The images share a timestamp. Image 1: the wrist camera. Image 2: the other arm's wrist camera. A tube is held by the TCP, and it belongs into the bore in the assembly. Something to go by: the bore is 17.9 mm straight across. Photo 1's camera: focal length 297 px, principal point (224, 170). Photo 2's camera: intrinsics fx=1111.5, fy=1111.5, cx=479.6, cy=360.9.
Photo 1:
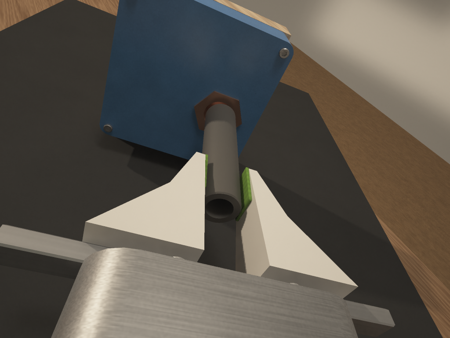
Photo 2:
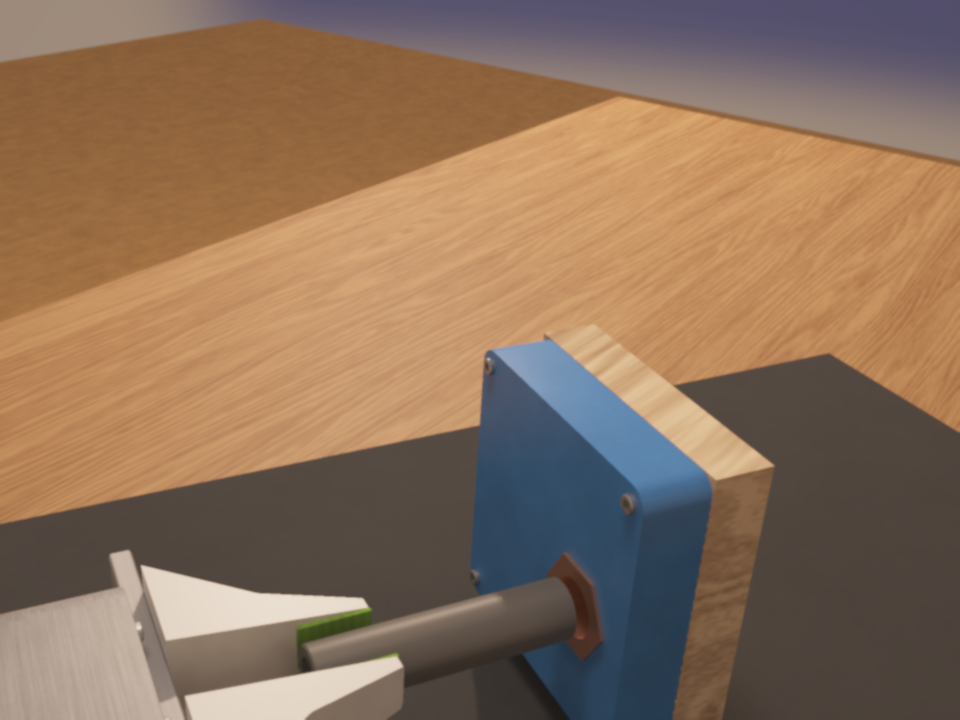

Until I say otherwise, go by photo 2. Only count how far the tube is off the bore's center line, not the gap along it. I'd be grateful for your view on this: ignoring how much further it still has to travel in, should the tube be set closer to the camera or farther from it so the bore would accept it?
farther
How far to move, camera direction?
1.5 mm away from the camera.
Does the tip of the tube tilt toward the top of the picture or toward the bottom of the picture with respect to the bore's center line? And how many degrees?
0°
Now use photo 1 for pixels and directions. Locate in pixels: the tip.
(220, 117)
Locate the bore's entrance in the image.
(218, 115)
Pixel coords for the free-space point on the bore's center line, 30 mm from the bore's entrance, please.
(217, 143)
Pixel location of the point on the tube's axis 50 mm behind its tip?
(219, 171)
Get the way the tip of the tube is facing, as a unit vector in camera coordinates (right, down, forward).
[0.00, -0.63, 0.78]
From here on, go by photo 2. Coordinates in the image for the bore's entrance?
(572, 607)
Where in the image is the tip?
(560, 608)
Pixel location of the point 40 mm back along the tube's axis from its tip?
(429, 645)
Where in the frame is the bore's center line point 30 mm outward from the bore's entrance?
(476, 633)
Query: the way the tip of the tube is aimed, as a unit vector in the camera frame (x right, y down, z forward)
[0.90, -0.15, 0.41]
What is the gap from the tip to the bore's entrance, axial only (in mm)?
4.4 mm
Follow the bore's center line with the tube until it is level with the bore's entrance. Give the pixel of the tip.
(574, 604)
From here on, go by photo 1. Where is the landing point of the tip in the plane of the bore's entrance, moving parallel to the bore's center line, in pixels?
(220, 114)
